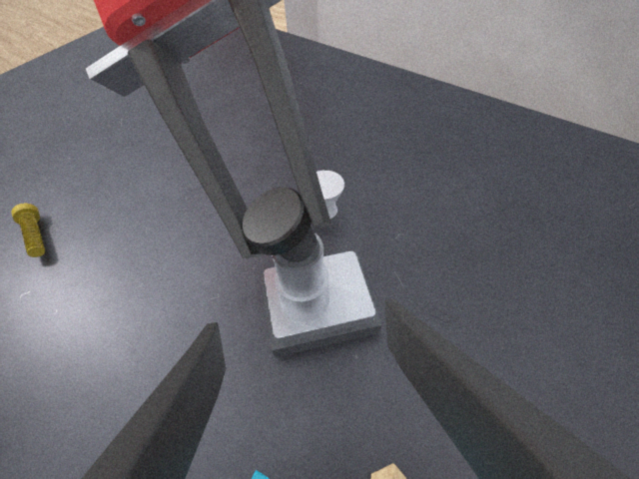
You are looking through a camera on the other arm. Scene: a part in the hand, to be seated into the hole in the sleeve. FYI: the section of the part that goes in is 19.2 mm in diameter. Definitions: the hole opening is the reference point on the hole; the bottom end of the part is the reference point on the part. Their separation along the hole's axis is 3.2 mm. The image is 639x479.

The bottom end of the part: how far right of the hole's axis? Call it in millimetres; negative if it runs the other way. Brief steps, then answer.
Leading end at (298, 244), hole at (297, 248)
Gap along the axis ≈ 3.2 mm
Pushed straight in, it lands at (299, 249)
Its miss has a component of 1.8 px right
Scale that way ≈ 2.29 px/mm
Offset = 1.8 / 2.29 = 0.8 mm
Answer: 0.8

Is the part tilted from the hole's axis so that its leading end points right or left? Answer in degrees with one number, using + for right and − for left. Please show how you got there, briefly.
Leading end at (298, 244)
20 mm back along its center line: (276, 220)
If it were straight, that would be at (294, 214)
The difference has a component of 18.6 px left
At about 2.59 px/mm, that's 18.6 / 2.59 = 7.2 mm
Its rear end leans asin(7.2 / 20) = 21° that way, so its leading end points right
Answer: 21

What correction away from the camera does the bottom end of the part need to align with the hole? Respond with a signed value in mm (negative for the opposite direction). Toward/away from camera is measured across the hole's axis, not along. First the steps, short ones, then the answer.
Leading end at (298, 244), hole at (297, 248)
Gap along the axis ≈ 3.2 mm
Pushed straight in, it lands at (299, 249)
Its miss has a component of 0.8 px closer to the camera
Scale that way ≈ 1.87 px/mm
Offset = 0.8 / 1.87 = 0.4 mm
Answer: 0.4
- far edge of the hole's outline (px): (294, 231)
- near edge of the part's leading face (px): (301, 261)
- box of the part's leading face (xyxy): [281, 227, 316, 262]
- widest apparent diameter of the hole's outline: 46 px
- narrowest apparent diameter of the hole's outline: 37 px
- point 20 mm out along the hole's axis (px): (292, 219)
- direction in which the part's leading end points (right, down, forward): [0.40, 0.49, 0.78]
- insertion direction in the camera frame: [0.05, 0.59, 0.81]
